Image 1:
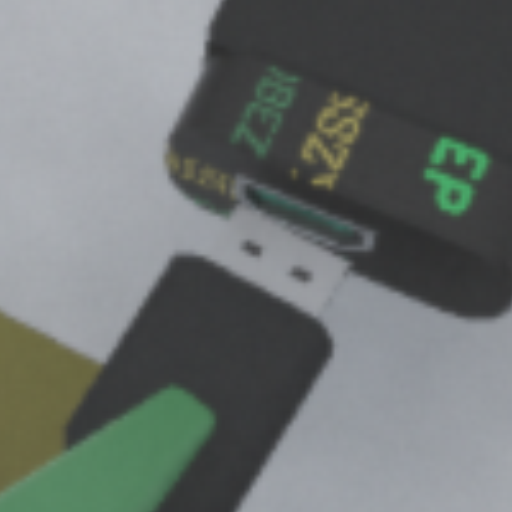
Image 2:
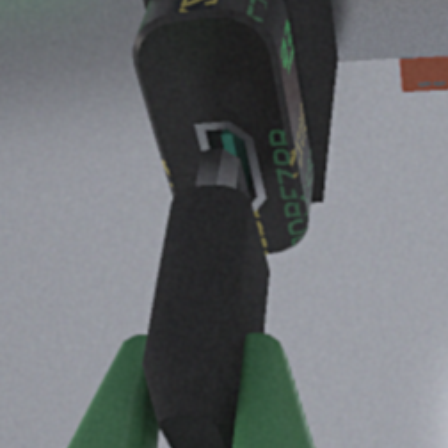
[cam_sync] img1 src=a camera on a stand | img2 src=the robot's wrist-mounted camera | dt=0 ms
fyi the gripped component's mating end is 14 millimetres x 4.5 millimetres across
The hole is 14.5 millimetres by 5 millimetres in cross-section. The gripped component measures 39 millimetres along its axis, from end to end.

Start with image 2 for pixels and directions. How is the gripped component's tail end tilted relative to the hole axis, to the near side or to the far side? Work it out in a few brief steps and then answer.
If it were straight, the gripped component would be seen about 42° from end-on
It's seen about 47° from end-on
Its tail end leans 47 - 42 = 5° to the far side, so its tip points to the near side
=> far side
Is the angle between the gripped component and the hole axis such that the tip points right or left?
left
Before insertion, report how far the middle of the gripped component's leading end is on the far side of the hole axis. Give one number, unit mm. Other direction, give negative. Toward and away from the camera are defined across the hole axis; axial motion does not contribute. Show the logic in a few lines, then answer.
Image 2: tip at (230, 184), hole at (233, 170)
Image 1: tip at (293, 240), hole at (302, 218)
Let g be the gap along the axis, d the offset away from image 2's camera, and s the offset to the right in image 2
s ≈ 0.0 mm
In image 2 it looks 1.9 mm out along the axis: 0.66 g + 0.75 d = 1.9
In image 1 it looks 2.7 mm out along the axis: 0.9 g - 0.1 d + 0.43 s = 2.7
Solving: g = 3.0 mm, d = -0.1 mm
=> -0.1
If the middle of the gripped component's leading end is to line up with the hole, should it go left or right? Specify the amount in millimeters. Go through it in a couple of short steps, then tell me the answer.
Tip at (230, 184), hole at (233, 170)
Gap along the axis ≈ 3.0 mm
Pushed straight in, it lands at (233, 170)
Its miss has a component of 0.2 px left
Scale that way ≈ 7.4 px/mm
Offset = 0.2 / 7.4 = 0.0 mm
=> 0.0 mm
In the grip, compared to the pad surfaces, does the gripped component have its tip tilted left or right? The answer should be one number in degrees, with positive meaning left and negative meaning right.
3
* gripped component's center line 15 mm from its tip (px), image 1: (227, 346)
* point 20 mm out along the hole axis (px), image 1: (230, 366)
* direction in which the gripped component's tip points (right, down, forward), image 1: [0.50, -0.79, 0.36]
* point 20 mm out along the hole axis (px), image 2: (213, 279)
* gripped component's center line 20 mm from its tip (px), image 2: (212, 307)
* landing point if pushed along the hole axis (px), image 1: (303, 218)
